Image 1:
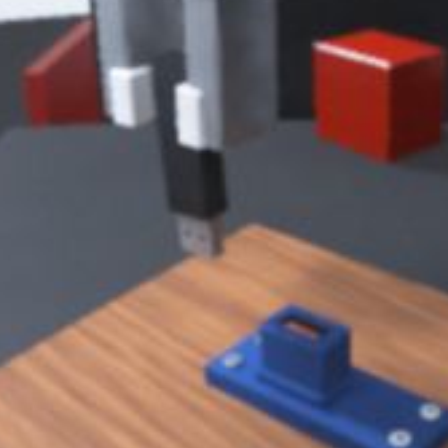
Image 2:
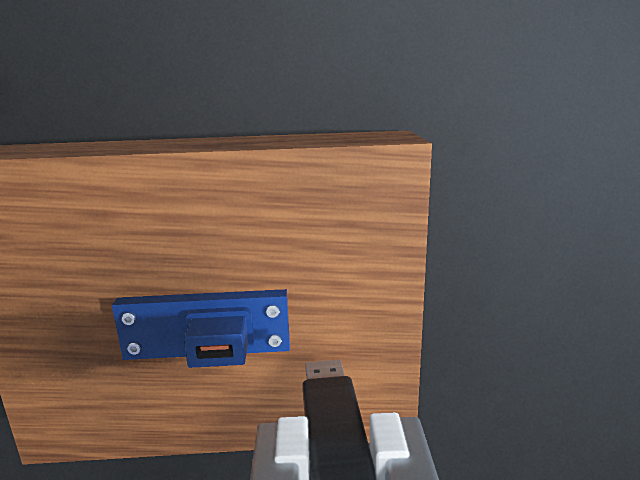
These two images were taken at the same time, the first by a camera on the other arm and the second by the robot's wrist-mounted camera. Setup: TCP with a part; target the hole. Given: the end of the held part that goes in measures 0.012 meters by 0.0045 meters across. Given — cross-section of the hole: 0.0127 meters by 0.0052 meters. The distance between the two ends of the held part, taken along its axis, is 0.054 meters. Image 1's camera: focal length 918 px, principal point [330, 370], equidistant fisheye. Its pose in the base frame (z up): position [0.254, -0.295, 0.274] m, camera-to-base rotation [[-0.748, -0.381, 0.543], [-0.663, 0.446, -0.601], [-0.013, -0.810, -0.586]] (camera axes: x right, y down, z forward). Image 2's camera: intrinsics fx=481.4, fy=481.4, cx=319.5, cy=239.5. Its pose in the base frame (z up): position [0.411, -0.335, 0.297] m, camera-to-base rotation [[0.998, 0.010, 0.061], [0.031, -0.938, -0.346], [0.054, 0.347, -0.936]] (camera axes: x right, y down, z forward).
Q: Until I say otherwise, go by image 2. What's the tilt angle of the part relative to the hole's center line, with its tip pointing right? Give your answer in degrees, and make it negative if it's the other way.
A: -3
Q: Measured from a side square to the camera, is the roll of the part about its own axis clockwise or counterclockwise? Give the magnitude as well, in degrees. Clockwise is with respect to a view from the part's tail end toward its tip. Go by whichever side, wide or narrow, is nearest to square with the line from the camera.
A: 7° clockwise
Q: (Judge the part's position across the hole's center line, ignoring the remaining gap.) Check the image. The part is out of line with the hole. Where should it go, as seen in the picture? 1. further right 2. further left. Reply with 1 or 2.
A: 2
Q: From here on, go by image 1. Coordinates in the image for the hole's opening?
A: [305, 326]
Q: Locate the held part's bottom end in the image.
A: [203, 251]
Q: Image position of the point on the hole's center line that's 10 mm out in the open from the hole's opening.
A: [303, 291]
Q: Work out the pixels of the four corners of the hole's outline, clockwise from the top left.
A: [278, 322], [292, 313], [332, 330], [318, 339]
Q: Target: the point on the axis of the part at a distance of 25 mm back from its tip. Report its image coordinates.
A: [192, 164]
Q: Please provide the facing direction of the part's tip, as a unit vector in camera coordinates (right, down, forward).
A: [0.05, 0.83, 0.56]
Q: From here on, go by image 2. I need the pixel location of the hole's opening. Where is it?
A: [214, 351]
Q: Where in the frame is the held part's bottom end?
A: [323, 366]
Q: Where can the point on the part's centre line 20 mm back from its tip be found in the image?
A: [330, 405]
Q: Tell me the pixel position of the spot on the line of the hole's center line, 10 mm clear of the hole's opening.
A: [209, 368]
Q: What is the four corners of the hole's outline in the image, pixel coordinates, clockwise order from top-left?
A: [195, 346], [232, 344], [233, 357], [196, 359]
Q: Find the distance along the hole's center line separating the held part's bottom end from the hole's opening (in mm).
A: 7
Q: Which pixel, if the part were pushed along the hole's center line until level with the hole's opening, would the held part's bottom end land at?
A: [321, 353]
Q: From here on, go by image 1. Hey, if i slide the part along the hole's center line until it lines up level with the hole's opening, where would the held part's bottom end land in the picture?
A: [205, 275]
